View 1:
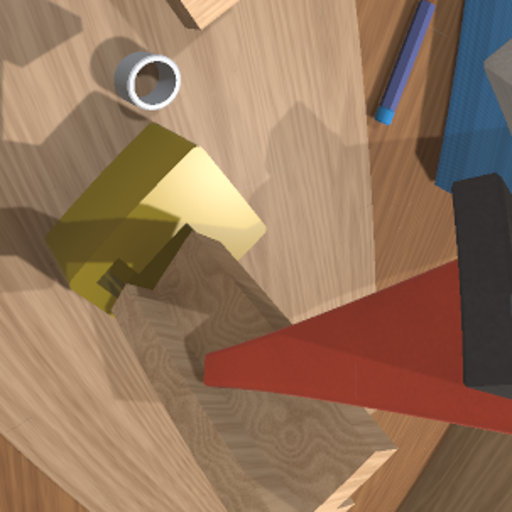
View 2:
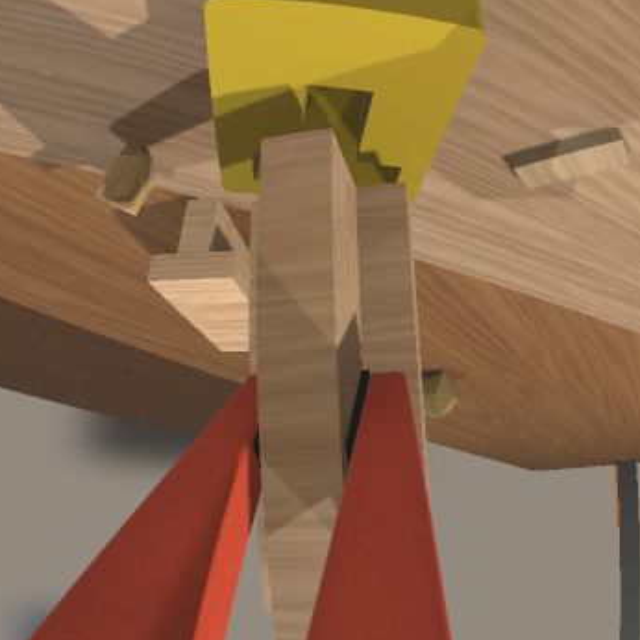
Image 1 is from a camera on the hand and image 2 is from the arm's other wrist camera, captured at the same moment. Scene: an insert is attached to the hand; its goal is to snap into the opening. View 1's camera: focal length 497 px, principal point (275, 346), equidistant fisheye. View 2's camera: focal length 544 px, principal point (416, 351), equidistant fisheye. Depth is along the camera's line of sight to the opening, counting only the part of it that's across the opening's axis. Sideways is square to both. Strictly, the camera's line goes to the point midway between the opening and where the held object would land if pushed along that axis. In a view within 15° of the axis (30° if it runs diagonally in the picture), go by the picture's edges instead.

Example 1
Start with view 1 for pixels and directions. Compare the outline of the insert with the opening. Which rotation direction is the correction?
Clockwise
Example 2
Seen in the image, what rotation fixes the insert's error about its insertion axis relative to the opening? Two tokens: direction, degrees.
clockwise 18
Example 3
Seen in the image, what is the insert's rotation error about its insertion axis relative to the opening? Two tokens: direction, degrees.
anticlockwise 18
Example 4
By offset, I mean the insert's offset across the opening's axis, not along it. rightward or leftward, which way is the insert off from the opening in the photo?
rightward
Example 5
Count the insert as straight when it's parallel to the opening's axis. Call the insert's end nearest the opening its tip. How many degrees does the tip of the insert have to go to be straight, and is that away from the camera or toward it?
6°, away from the camera
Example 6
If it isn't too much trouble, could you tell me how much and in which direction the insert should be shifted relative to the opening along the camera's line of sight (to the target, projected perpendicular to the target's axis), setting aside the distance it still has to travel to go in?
1.9 mm away from the camera
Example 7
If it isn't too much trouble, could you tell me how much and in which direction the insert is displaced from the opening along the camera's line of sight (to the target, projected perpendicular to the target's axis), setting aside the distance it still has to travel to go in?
1.9 mm toward the camera
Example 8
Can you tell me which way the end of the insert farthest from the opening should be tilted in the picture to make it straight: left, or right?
Right
